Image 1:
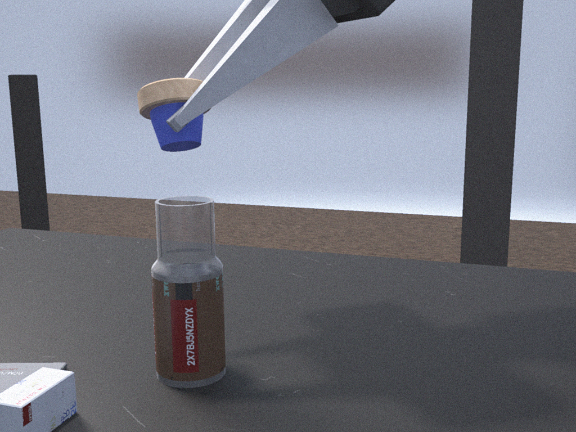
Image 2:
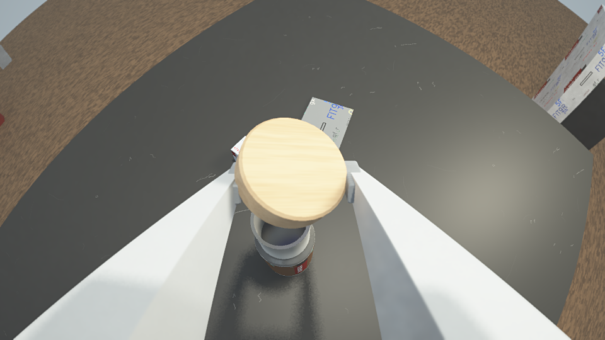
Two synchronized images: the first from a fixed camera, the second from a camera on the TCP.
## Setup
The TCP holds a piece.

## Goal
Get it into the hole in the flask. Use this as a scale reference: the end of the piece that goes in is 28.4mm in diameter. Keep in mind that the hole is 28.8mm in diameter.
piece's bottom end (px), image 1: (181, 146)
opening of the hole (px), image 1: (184, 200)
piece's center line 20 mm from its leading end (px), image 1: (176, 111)
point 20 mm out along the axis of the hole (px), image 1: (183, 164)
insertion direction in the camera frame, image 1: [0.01, 0.98, 0.20]
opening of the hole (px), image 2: (280, 219)
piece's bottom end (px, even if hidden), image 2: (272, 196)
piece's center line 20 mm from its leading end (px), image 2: (286, 178)
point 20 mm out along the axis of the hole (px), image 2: (277, 206)
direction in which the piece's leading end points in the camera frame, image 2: [-0.35, 0.43, 0.83]
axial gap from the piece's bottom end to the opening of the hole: 30.2 mm
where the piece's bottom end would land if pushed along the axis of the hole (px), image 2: (277, 217)
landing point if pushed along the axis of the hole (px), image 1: (183, 201)
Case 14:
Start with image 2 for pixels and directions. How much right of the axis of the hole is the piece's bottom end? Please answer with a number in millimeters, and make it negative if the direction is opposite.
-1.1
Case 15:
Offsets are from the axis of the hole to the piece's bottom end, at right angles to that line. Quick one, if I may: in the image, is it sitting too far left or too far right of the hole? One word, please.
left
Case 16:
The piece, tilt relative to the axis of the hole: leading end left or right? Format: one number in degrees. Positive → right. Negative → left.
-20
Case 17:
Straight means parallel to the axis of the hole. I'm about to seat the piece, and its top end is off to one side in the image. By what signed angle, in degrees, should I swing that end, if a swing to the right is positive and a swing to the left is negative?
-20°
